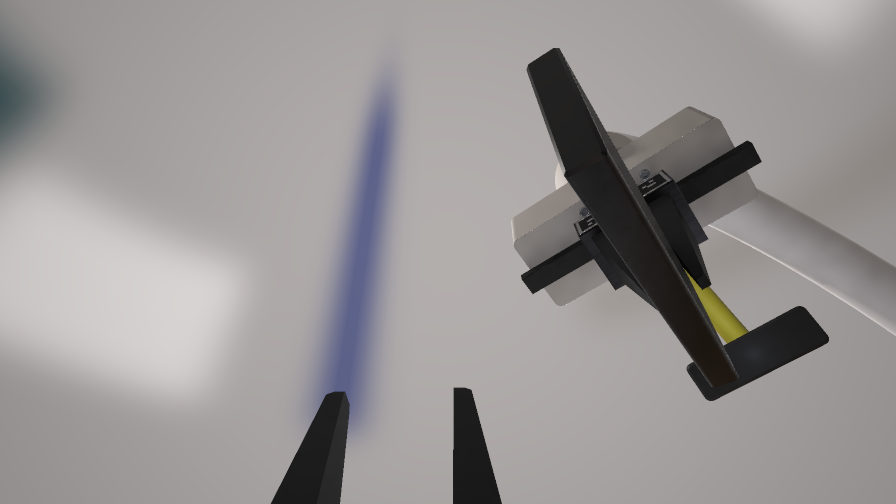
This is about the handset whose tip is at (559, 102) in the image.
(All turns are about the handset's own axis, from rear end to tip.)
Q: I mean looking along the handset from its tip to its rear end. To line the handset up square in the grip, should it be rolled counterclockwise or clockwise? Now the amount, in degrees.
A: 6.9 degrees counterclockwise
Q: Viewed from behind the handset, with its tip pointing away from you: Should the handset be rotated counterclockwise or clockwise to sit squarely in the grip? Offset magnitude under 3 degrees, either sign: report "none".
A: Clockwise
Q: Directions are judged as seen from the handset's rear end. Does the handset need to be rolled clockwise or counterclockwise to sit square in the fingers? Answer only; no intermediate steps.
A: Clockwise
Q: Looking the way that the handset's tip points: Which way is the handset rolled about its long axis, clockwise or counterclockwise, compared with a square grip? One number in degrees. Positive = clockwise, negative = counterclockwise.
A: -6.9
